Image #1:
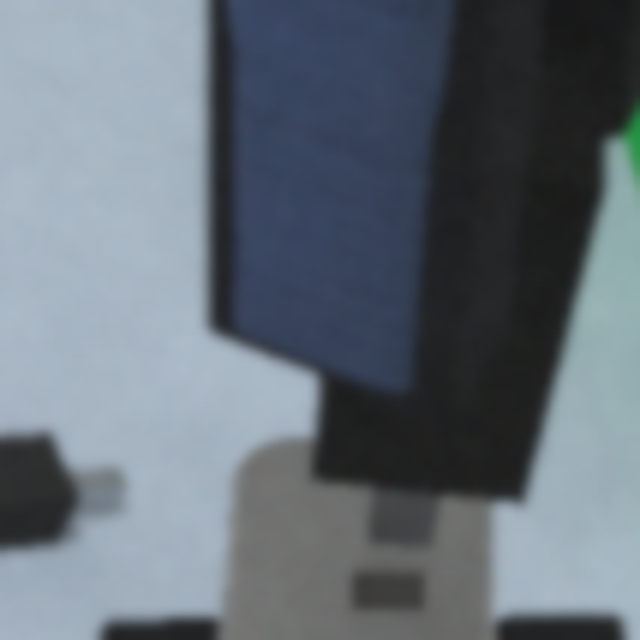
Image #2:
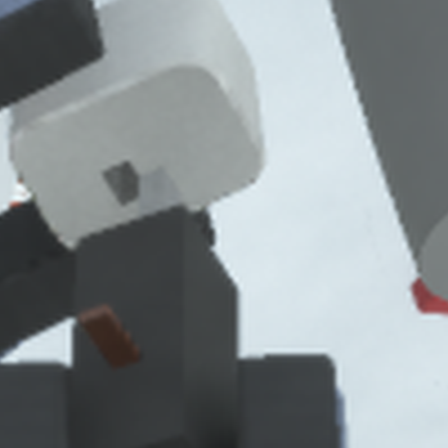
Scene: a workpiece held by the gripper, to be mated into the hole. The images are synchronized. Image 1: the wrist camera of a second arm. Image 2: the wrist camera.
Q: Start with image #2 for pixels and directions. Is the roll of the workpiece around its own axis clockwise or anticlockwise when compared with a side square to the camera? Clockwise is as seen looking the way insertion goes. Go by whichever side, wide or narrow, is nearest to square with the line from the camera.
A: Anticlockwise
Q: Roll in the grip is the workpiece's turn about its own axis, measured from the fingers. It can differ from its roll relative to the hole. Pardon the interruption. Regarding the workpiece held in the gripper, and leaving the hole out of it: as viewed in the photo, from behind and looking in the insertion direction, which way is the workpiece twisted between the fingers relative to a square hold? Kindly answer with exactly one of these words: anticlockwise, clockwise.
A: anticlockwise
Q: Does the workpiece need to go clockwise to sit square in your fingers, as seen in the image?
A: Yes
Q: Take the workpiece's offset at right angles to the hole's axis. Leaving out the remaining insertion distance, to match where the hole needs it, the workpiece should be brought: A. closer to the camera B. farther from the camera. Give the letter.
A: B
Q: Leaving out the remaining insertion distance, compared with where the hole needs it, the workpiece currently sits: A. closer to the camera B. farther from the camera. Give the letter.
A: A
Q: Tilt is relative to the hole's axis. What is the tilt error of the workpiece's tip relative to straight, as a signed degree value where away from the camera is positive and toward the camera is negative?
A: -11°
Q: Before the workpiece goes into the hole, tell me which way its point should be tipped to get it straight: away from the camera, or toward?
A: Away
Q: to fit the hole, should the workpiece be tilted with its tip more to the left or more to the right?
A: left
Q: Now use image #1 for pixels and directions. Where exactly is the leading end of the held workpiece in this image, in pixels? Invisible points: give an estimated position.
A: (399, 528)
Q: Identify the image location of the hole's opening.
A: (387, 590)
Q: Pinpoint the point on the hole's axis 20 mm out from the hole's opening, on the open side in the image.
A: (375, 327)
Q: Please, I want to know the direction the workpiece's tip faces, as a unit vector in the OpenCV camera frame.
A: [-0.15, 0.65, 0.75]
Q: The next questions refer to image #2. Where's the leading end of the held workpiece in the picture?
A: (160, 184)
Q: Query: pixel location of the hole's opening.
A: (124, 183)
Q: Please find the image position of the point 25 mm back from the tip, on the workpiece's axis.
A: (157, 400)
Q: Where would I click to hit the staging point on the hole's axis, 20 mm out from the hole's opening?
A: (127, 316)
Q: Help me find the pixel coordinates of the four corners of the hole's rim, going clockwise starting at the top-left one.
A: (100, 172), (128, 159), (149, 194), (121, 206)
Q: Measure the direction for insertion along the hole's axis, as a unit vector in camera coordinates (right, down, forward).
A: [-0.07, -0.50, 0.86]
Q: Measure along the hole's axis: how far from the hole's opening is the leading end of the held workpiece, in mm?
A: 1.6 mm
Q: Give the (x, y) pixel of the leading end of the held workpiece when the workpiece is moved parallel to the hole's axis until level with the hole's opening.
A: (160, 174)
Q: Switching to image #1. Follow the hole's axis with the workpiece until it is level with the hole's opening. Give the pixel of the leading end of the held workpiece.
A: (399, 547)
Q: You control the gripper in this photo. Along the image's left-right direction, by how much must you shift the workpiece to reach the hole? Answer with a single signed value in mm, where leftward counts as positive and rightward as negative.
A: +0.8 mm
